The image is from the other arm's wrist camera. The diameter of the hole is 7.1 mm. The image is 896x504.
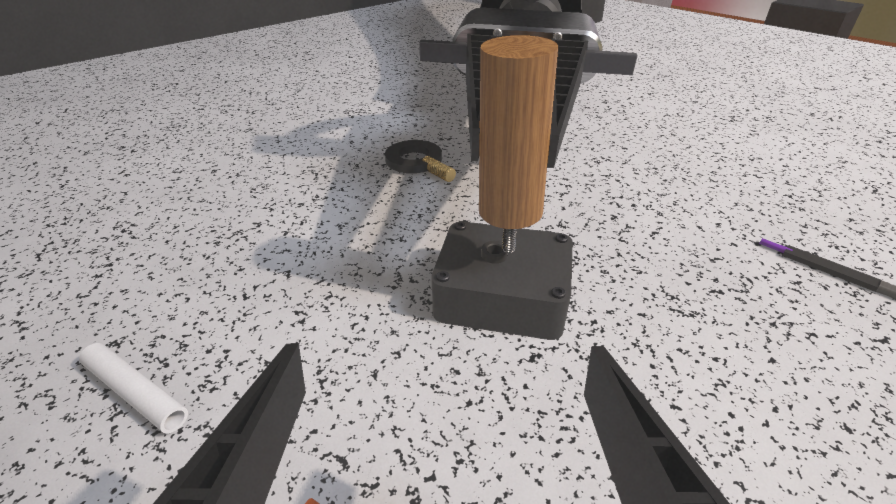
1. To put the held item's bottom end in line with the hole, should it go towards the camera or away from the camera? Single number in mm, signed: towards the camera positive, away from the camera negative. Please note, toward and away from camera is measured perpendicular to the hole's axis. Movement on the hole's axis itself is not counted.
-4.5
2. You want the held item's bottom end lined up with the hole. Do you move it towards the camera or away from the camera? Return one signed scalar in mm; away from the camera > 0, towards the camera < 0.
4.5
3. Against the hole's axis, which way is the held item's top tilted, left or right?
left
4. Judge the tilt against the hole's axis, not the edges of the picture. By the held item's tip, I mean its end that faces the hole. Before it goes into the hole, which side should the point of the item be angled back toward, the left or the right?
It should be angled back toward the left.
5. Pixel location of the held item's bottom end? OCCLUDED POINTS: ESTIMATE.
x=508, y=249
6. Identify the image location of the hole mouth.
x=494, y=248
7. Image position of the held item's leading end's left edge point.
x=502, y=248
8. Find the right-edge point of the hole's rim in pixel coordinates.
x=502, y=249
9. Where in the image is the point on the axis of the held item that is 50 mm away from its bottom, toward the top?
x=513, y=150
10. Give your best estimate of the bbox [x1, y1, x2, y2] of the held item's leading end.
[502, 245, 515, 253]
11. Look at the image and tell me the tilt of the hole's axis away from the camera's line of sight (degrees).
52.0°
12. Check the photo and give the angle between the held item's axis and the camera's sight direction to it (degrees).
51.4°
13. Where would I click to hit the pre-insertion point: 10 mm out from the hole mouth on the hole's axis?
x=496, y=231
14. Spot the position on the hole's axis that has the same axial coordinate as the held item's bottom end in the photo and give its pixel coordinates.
x=495, y=242
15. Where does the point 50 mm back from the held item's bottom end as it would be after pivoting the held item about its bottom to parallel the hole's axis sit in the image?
x=517, y=149
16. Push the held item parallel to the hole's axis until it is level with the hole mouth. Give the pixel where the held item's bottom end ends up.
x=508, y=255
